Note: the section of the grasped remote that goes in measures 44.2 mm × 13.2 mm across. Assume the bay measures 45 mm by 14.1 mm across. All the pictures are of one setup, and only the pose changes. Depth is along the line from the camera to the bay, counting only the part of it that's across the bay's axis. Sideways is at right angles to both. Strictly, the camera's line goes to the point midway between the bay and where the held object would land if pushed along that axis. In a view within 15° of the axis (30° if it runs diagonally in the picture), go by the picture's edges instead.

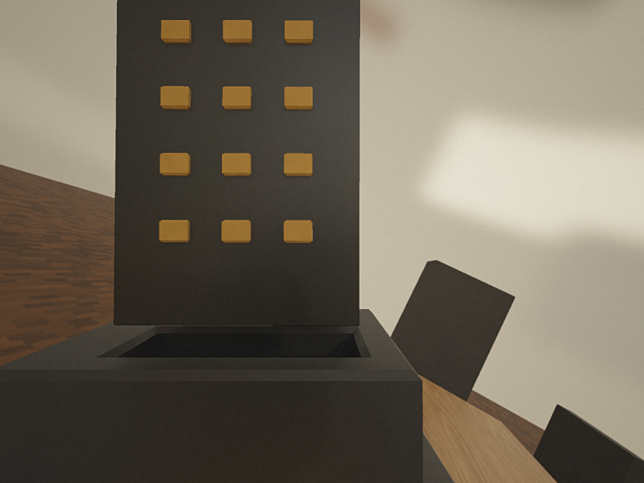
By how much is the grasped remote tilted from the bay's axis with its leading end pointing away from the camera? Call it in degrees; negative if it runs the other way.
0

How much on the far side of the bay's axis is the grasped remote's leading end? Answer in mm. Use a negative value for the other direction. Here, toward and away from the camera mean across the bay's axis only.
0.2

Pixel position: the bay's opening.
(247, 339)

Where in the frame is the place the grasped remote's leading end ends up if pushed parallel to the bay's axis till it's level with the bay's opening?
(246, 339)

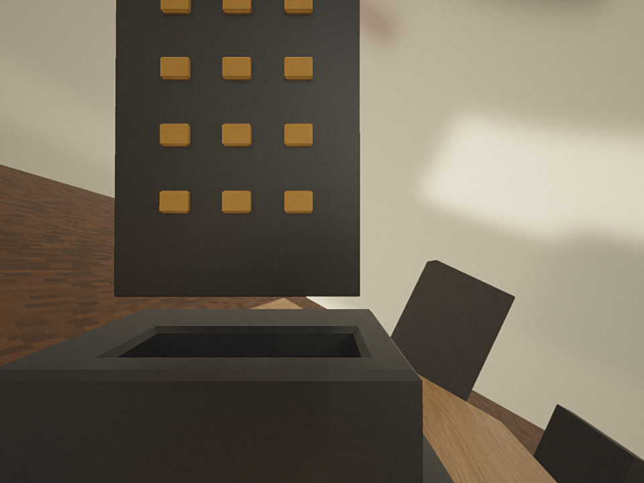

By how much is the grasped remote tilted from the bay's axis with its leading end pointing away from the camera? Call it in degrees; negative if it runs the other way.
0

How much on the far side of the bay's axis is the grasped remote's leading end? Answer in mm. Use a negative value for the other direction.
0.0

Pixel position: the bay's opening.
(247, 339)

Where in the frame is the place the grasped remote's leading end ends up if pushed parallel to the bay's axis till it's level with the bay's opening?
(247, 339)

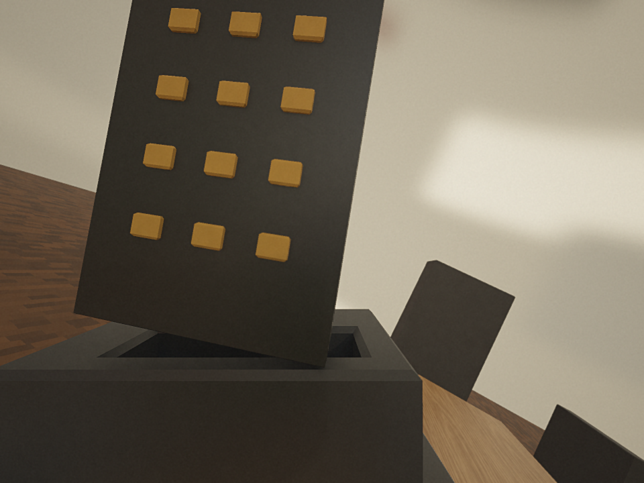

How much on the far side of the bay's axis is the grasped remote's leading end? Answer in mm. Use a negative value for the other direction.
-2.3

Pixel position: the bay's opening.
(247, 339)

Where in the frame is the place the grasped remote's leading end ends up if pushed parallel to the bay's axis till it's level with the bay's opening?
(212, 347)

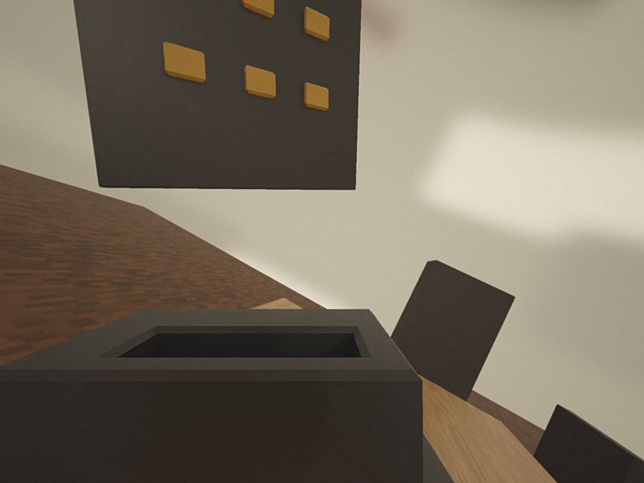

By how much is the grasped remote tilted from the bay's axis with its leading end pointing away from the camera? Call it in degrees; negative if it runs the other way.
10

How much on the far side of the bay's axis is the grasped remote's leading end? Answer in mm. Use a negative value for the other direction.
-2.9

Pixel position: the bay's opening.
(247, 339)

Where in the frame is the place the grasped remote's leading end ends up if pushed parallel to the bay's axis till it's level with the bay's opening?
(248, 344)

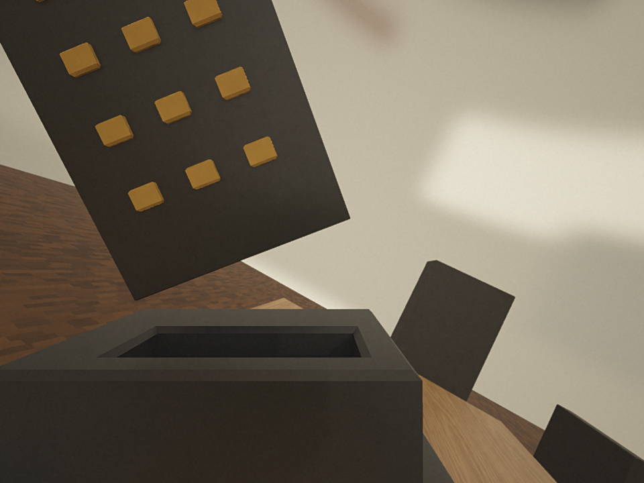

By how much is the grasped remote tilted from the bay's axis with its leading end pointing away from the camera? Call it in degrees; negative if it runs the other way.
4

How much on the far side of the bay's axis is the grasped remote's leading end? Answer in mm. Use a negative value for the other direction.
2.5

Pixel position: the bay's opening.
(247, 339)

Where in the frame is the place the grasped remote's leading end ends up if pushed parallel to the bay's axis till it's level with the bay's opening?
(249, 334)

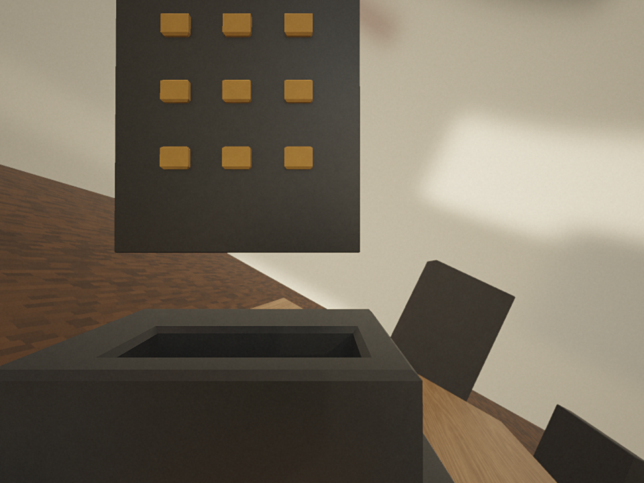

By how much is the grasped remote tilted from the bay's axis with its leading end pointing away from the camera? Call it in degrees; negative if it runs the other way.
0

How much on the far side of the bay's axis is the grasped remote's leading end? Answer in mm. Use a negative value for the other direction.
0.0

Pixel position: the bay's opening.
(247, 339)

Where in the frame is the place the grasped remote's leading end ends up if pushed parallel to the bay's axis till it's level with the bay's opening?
(247, 339)

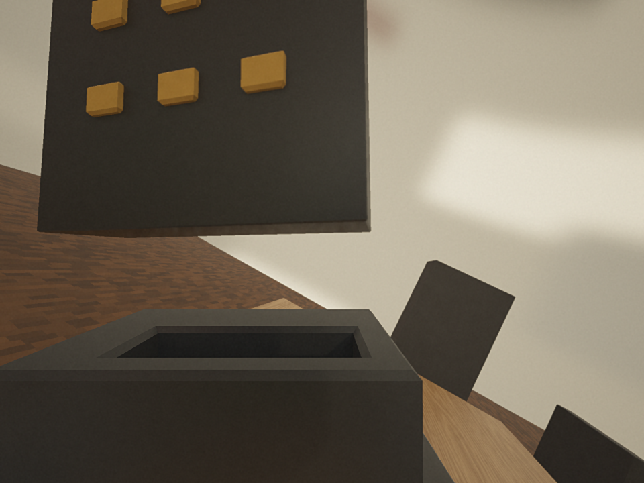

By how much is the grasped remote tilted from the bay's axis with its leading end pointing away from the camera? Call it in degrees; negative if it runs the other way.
-3

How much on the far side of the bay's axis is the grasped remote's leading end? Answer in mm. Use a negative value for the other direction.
-15.6

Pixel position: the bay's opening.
(247, 339)

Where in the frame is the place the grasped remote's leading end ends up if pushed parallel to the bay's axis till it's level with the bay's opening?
(210, 384)

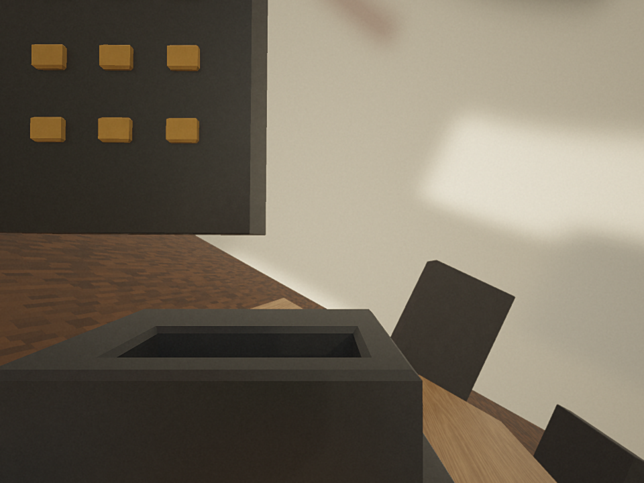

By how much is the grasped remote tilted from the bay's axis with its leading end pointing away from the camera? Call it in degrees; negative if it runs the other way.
0

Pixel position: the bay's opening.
(247, 339)

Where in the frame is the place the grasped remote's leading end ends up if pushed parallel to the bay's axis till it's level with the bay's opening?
(141, 347)
